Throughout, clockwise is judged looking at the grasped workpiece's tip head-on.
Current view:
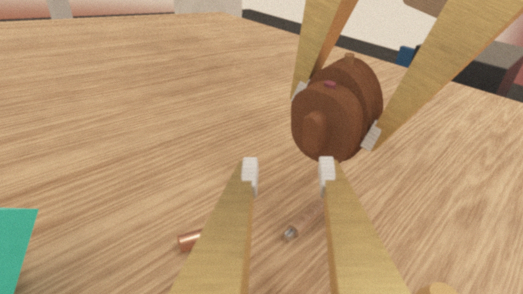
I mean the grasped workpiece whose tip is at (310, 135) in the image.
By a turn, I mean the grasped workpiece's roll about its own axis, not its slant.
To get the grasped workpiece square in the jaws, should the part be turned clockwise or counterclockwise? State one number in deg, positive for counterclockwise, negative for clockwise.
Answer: -14.0
